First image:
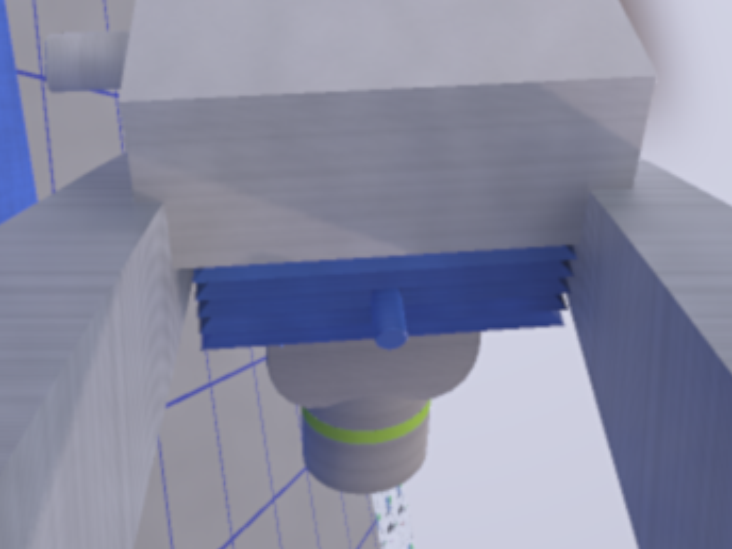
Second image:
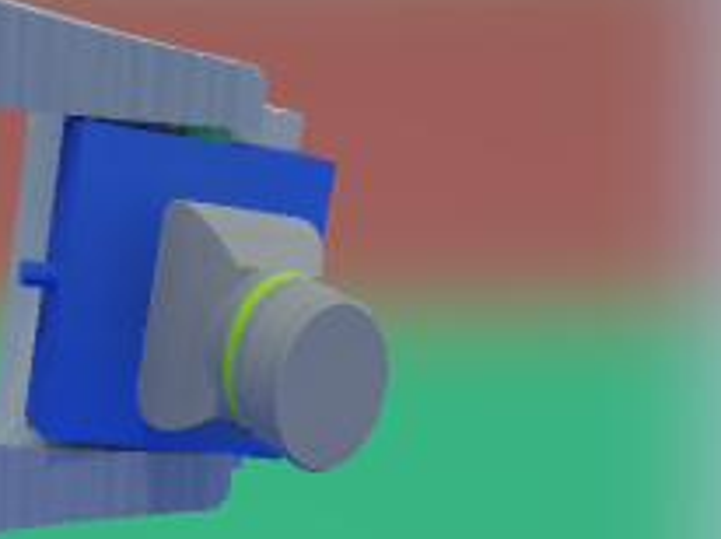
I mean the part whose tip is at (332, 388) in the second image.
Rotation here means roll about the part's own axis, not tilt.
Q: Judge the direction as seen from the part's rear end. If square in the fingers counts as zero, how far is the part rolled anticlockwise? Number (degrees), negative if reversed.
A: 5
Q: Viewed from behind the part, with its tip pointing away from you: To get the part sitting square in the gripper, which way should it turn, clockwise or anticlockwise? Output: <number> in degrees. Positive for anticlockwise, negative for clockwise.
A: -5
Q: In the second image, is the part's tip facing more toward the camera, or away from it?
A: Toward
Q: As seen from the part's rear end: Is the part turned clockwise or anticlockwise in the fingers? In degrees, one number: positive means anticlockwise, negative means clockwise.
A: 5
